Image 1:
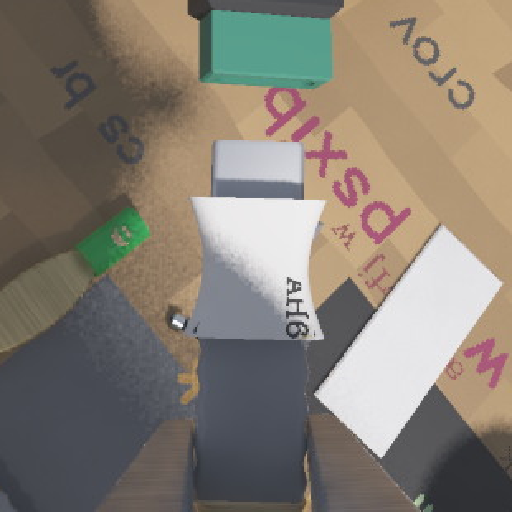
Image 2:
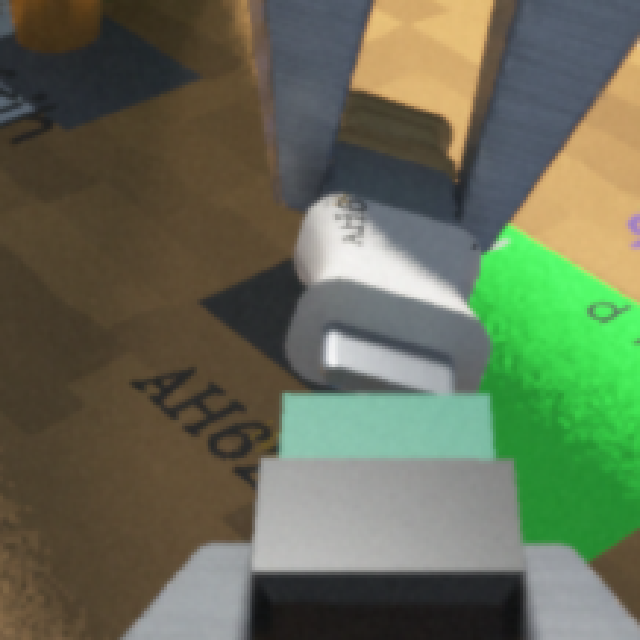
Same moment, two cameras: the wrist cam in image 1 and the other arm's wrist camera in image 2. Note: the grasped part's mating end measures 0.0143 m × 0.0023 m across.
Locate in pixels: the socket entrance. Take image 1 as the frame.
(265, 81)
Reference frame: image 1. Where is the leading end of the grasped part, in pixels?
(258, 141)
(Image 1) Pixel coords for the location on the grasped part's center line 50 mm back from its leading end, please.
(249, 481)
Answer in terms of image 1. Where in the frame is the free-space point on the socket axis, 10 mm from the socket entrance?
(266, 146)
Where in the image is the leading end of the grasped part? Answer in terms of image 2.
(388, 390)
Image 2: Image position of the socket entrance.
(386, 424)
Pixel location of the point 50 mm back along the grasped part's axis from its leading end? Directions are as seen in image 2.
(387, 182)
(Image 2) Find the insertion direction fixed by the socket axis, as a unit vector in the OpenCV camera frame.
[0.02, 0.40, -0.92]
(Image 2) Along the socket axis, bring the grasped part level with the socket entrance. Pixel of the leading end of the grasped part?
(389, 447)
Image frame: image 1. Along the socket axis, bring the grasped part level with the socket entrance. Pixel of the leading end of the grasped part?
(258, 85)
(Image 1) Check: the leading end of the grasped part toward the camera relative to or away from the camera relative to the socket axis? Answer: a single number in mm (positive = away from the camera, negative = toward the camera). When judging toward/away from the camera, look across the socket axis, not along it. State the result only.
+2.5
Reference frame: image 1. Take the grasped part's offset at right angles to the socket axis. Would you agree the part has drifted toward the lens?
No
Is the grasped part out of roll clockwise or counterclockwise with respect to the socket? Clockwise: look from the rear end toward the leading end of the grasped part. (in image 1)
counterclockwise
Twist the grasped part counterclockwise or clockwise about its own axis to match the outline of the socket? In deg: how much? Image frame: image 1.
clockwise, 17.7°
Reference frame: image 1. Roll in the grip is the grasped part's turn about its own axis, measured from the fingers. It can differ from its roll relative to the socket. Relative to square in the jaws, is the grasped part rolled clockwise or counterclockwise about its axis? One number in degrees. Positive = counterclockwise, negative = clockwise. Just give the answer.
+0.2
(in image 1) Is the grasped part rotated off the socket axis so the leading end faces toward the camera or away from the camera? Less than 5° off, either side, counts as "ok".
toward
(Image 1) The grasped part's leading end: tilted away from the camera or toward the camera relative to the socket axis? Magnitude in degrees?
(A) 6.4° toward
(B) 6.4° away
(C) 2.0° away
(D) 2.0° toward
A
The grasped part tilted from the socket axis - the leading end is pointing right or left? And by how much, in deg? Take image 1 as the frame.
right, 2.4°
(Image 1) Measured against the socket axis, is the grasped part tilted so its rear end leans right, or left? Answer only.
left
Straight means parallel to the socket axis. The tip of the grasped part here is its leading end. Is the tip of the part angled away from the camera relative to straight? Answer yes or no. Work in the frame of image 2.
no
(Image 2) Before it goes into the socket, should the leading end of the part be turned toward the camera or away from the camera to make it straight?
away
